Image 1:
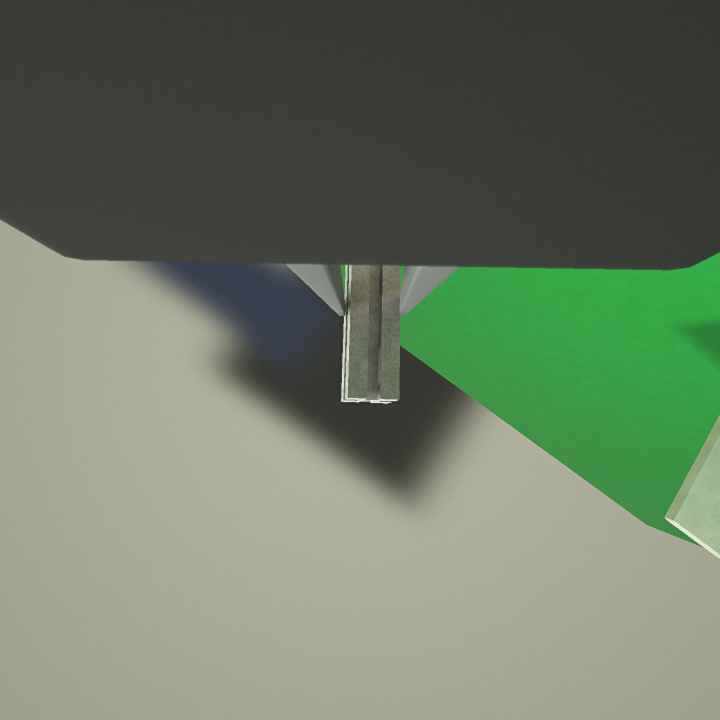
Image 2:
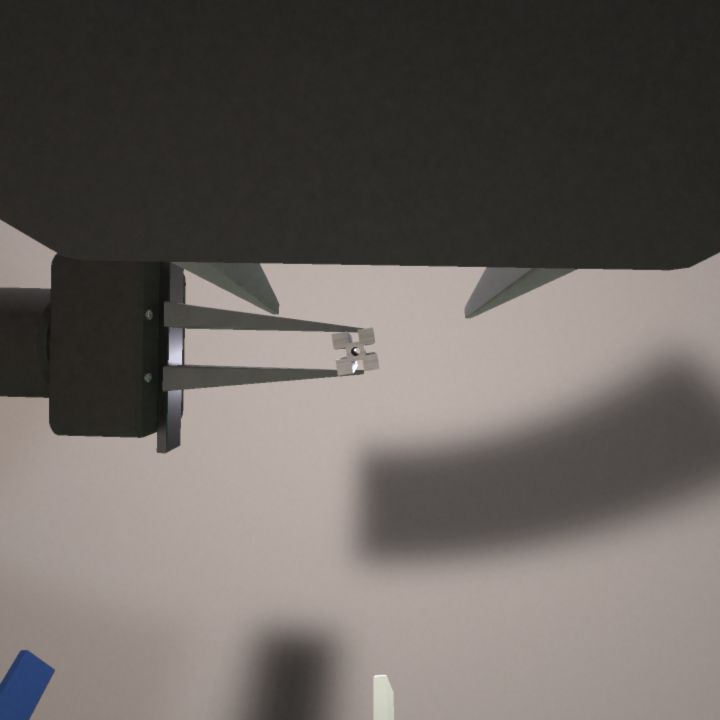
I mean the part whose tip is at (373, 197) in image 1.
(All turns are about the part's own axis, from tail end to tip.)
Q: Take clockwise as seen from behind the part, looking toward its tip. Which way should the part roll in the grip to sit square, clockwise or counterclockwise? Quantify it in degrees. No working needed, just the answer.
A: counterclockwise, 11°
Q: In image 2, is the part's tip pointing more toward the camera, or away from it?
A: toward
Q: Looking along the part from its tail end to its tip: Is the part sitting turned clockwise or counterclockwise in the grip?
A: clockwise
